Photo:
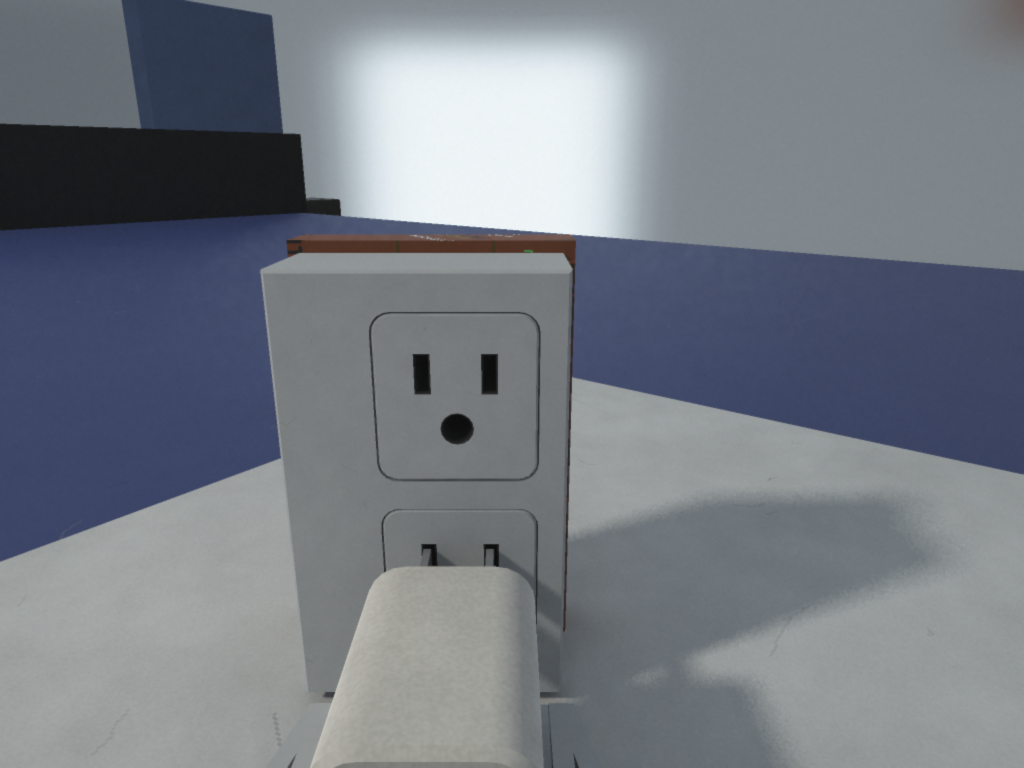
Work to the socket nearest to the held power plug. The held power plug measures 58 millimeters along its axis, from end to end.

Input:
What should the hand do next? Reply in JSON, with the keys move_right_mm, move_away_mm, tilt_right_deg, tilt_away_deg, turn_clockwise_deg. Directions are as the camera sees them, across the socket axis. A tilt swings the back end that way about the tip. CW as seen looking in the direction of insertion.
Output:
{"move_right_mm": 0.3, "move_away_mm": 0.0, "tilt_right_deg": 0, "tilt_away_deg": 0, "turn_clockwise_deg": 0}
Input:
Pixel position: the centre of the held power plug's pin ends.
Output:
(459,583)
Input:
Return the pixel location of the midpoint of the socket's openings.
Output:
(461,582)
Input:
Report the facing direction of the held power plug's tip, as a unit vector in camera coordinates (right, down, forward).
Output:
[0.00, -0.30, 0.95]
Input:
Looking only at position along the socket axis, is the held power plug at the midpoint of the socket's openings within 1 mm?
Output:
yes
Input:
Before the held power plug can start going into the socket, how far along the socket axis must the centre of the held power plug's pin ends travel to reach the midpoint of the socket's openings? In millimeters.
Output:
0 mm
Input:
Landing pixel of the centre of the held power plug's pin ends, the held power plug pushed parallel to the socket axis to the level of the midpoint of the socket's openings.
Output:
(459,582)
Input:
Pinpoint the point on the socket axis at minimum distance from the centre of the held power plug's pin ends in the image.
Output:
(461,582)
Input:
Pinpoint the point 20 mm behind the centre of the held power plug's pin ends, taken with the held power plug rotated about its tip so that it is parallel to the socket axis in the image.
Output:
(451,647)
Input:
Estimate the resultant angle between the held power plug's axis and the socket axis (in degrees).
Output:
0
